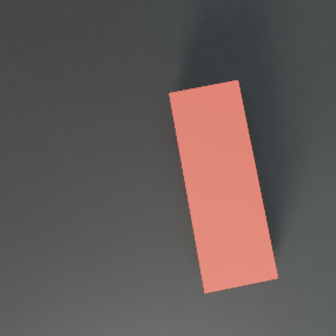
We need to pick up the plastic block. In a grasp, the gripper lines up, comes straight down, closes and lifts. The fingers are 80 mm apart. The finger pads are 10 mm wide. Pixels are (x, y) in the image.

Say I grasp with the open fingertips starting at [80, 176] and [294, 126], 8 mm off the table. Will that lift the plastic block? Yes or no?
Yes
